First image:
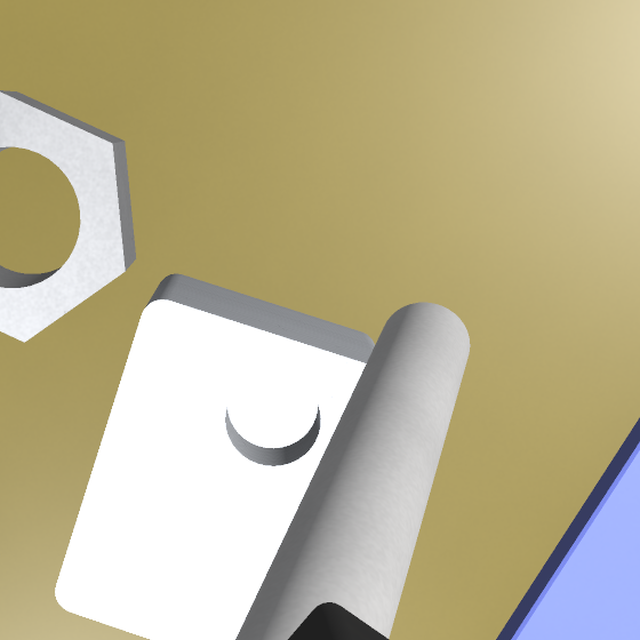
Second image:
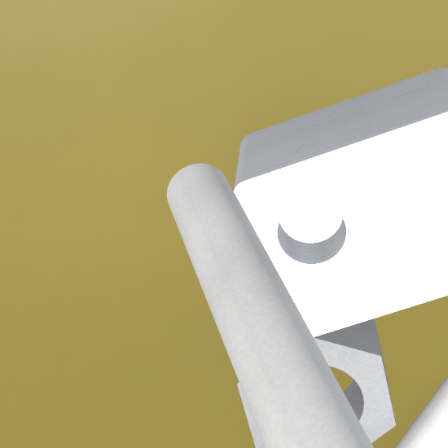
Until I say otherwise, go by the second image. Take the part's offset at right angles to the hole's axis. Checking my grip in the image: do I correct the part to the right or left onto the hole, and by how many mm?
Right, 26 mm

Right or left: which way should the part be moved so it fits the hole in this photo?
right

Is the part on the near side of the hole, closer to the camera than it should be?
Yes

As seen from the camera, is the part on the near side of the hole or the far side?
near

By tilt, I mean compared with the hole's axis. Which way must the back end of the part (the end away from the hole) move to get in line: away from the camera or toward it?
Toward it

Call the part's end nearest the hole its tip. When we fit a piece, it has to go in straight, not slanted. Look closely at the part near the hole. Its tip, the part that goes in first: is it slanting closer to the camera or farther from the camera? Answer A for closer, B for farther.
A

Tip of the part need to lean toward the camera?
No

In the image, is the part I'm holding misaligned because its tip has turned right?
No

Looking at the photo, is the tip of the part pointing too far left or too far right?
It's pointing too far left.

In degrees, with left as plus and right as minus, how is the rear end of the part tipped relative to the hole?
-17°
